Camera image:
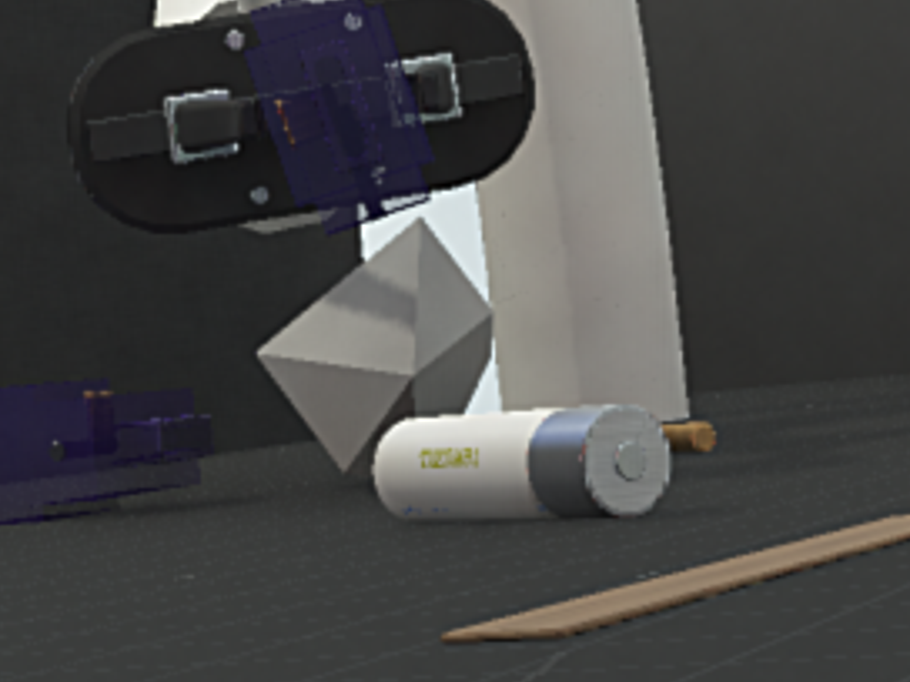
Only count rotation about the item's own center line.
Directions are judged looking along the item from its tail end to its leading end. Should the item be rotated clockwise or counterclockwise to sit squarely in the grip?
Counterclockwise
